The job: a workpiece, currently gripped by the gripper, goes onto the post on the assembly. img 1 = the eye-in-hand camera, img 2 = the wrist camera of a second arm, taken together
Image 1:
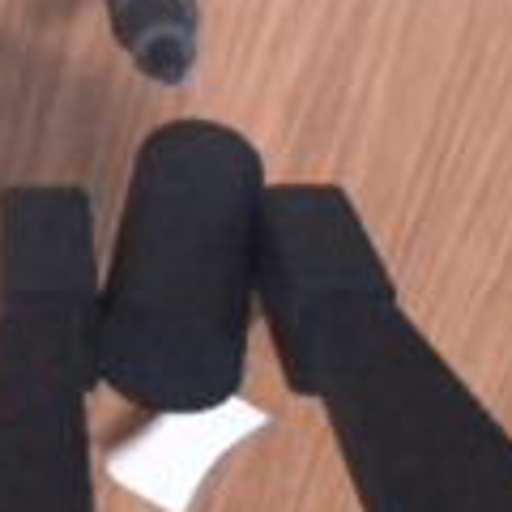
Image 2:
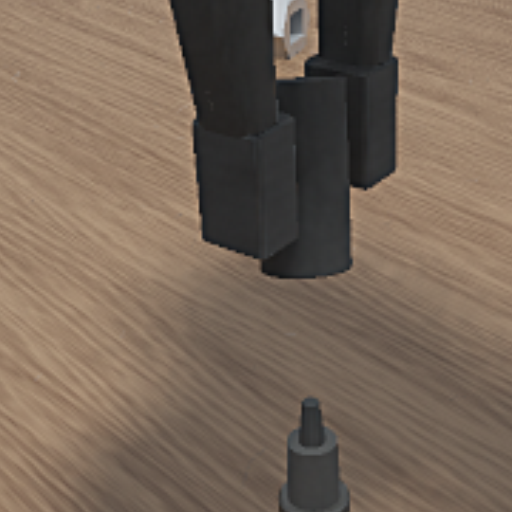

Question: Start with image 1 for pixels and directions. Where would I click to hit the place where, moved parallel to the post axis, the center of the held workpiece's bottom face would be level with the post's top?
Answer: (170, 76)
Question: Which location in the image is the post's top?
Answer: (171, 75)
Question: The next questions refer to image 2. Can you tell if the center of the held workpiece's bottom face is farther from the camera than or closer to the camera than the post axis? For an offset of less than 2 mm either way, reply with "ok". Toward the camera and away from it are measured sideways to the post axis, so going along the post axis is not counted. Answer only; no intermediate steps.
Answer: ok
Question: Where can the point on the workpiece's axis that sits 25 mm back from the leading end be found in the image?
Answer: (298, 107)
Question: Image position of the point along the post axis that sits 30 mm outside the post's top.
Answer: (305, 247)
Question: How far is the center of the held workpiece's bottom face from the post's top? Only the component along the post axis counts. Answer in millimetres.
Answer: 26.0 mm
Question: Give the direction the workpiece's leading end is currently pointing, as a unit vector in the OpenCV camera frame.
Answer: [0.06, 0.95, 0.32]
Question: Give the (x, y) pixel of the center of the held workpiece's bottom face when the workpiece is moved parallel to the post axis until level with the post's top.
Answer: (311, 401)
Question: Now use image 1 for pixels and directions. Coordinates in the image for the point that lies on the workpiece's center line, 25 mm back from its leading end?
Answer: (170, 330)
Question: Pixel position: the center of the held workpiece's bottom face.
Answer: (199, 168)
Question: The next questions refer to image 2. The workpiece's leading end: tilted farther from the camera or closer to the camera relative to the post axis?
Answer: Closer
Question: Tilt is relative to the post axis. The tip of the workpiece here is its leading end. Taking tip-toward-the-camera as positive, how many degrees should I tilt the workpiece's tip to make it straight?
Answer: -18 degrees
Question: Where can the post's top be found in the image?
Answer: (310, 402)
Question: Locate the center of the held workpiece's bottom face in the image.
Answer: (306, 269)
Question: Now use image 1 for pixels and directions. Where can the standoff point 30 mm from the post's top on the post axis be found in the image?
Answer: (205, 185)
